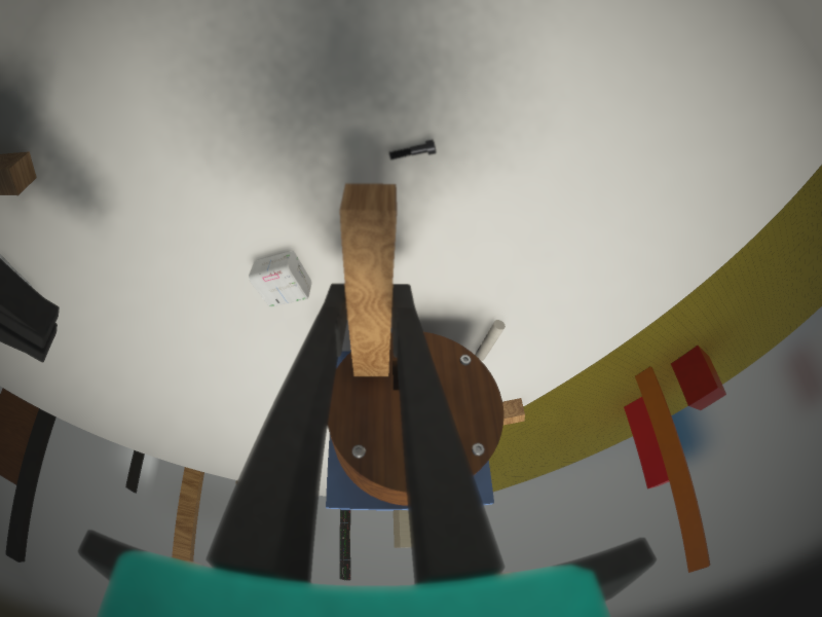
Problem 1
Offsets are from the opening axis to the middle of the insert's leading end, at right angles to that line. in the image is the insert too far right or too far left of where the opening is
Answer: too far left

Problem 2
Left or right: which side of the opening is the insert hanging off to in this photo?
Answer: left

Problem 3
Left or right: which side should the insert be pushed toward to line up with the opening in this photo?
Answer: right

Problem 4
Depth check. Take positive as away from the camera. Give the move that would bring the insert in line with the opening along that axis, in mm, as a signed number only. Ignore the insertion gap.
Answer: -4

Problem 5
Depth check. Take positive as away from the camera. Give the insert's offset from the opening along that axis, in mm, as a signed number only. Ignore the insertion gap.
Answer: +4

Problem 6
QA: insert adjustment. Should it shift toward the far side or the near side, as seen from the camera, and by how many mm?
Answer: Near side, 4 mm

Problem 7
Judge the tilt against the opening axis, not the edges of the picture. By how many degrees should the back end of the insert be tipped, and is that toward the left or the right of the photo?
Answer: 2°, toward the right.

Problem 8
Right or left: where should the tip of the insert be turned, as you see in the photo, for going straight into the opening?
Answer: left

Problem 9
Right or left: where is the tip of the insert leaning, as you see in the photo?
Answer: right
